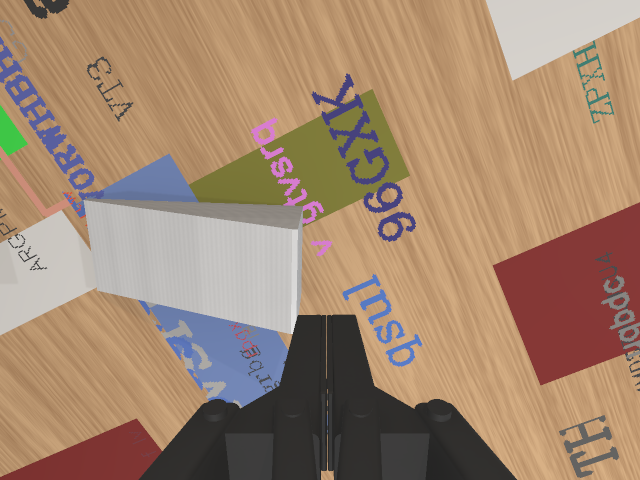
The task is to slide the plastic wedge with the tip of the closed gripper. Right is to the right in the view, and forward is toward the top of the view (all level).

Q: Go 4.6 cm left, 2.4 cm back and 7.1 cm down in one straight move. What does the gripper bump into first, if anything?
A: The plastic wedge
